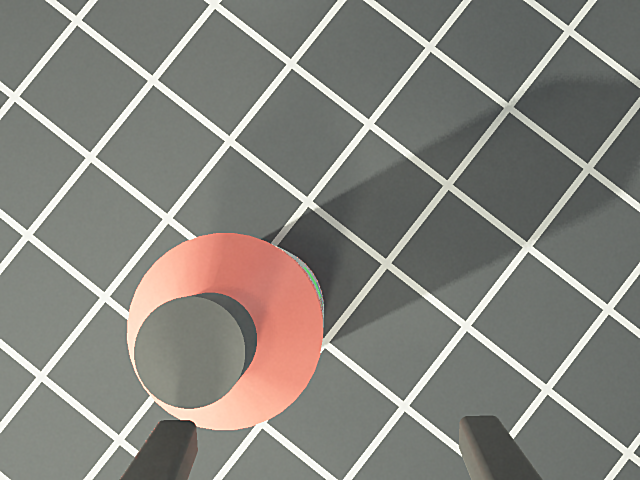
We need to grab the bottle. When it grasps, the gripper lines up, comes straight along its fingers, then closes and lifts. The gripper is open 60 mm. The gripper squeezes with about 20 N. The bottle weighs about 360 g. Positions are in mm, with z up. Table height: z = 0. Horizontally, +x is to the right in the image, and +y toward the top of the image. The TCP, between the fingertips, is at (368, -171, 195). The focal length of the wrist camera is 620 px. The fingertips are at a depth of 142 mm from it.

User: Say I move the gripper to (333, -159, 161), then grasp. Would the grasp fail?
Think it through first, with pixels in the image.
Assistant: Open fingertips: (101, 361) and (311, 358)
Their height above the table: 161 mm
Way in: clear.
The fingers overlap it by 23 mm from their tips.
Width at the pads: 27 mm
Once gripped, the pads press on it about 10° from head-on.
Weight: about 360 g
Center of mass: (245, 318)
The pads can hold that.
Answer: No
